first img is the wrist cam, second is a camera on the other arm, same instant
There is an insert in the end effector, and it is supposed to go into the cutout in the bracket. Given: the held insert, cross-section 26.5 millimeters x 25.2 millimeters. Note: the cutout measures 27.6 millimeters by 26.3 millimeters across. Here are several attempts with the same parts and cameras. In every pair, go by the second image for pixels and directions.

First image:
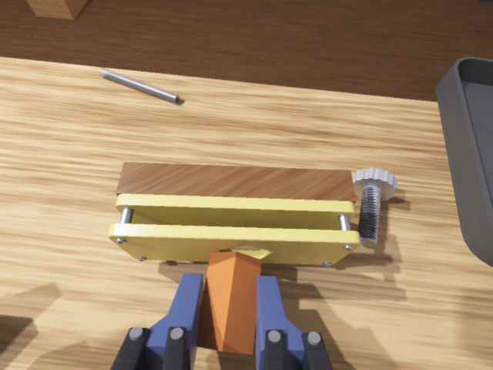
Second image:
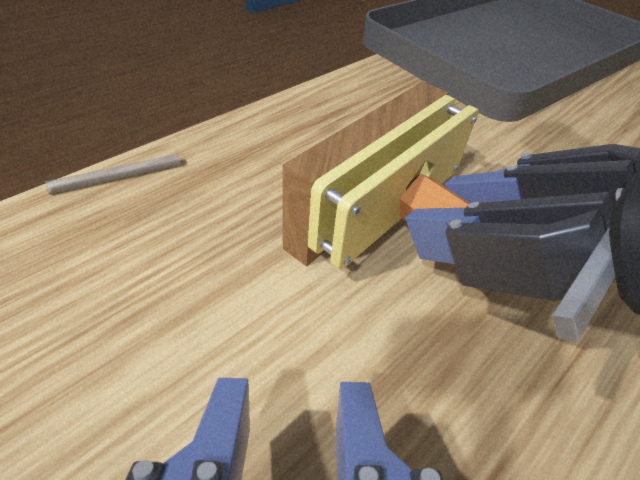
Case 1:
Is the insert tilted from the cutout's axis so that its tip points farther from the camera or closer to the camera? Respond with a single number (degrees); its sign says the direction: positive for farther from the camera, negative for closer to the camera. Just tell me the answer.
+5

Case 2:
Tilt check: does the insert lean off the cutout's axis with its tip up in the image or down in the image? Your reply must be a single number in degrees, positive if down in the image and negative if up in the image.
-4

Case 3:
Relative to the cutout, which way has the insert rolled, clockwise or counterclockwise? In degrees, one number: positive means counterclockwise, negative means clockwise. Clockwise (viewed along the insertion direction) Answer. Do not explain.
0

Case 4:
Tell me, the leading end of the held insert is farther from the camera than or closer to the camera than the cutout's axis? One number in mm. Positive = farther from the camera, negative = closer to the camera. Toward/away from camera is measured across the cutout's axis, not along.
-0.6

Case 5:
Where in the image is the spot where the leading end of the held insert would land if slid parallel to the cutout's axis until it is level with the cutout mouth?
[412, 193]

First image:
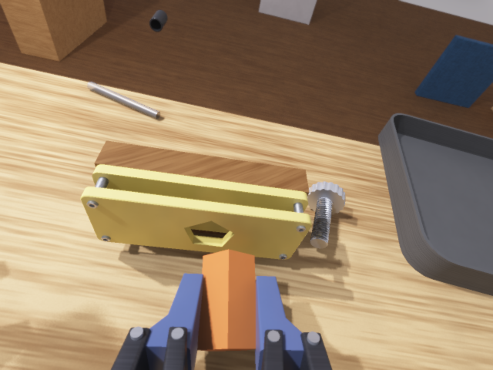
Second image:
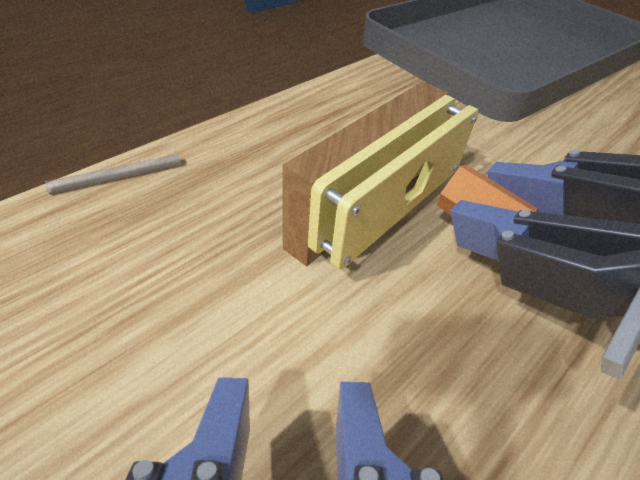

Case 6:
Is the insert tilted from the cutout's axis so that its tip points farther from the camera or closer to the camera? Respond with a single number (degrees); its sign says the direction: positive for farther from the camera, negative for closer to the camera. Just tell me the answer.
-8

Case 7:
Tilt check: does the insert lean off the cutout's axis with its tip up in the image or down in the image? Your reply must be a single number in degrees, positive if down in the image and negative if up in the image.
-4

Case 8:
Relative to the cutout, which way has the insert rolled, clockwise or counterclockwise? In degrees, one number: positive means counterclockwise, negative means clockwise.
+8

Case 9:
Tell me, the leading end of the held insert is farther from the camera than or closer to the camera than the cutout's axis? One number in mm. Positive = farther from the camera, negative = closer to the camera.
+9.4

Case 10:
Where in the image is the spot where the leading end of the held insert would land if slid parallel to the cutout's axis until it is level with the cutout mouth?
[430, 172]
